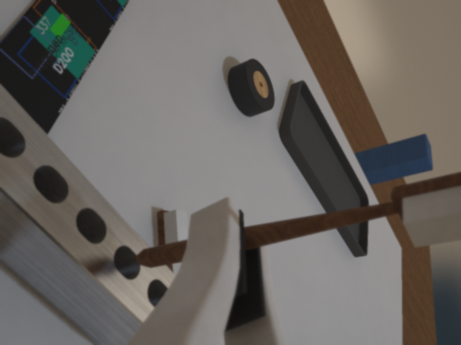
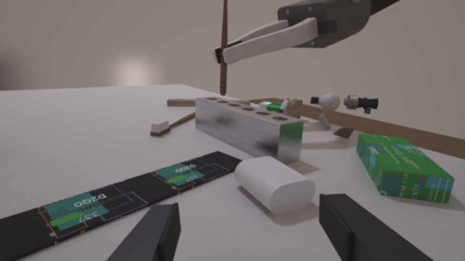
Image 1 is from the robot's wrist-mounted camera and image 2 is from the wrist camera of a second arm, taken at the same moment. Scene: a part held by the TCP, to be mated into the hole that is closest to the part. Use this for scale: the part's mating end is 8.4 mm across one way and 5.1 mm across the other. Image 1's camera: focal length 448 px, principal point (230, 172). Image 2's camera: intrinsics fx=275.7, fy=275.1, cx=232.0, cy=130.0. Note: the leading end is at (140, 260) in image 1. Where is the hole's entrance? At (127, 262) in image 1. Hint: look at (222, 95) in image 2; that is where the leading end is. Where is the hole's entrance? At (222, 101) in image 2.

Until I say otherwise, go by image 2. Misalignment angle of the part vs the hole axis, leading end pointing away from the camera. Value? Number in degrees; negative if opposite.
0
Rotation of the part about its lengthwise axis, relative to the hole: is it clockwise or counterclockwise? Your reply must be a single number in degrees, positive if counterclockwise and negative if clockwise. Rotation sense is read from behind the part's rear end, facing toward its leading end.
0
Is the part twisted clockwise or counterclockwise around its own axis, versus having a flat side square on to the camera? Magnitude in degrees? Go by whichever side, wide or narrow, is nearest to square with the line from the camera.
Hard to tell from this view: probably between 5° counterclockwise and 64° counterclockwise. A closer look or another angle would help.
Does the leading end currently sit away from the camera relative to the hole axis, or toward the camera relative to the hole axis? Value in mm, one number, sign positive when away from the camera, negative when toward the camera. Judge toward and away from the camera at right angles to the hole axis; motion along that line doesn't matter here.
0
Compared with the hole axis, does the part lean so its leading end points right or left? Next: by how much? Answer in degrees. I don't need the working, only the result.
0°
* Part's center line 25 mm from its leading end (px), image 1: (191, 249)
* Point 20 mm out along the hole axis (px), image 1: (166, 254)
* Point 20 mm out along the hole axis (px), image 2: (223, 83)
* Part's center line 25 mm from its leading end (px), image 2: (223, 71)
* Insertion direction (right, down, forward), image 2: [-0.04, 0.96, 0.28]
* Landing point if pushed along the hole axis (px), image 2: (222, 101)
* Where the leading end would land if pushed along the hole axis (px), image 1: (127, 262)
